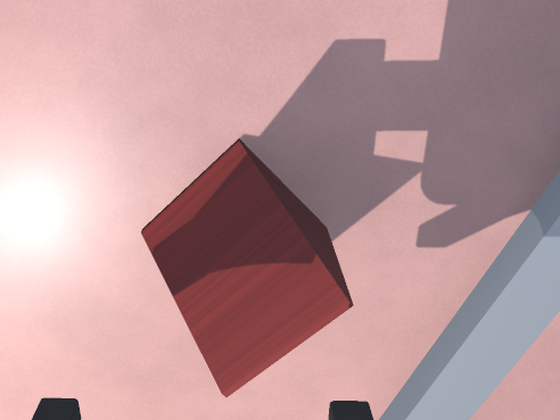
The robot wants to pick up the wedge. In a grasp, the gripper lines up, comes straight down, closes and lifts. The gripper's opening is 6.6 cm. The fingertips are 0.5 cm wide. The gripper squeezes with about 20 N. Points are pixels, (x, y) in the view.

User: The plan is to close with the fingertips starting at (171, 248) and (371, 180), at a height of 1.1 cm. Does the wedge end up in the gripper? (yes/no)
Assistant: no
